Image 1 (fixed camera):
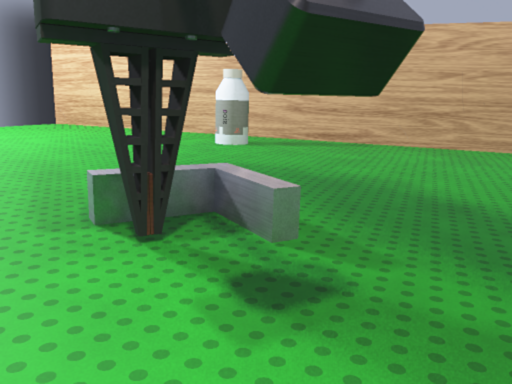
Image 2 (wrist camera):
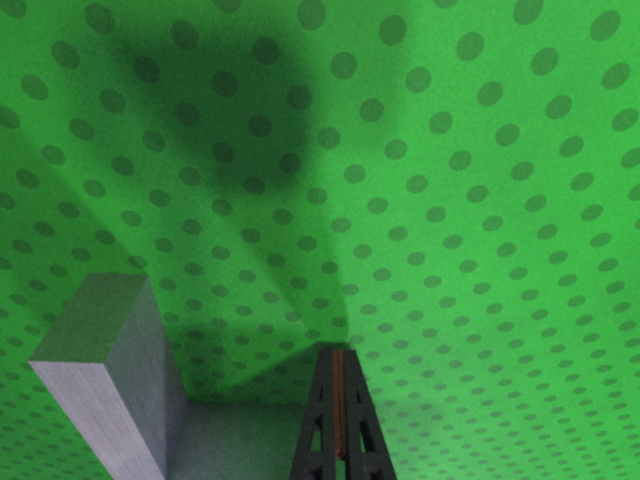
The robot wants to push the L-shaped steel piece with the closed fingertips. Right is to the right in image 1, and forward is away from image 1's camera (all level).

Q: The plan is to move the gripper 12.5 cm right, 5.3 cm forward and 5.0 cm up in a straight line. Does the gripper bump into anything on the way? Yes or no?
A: Yes
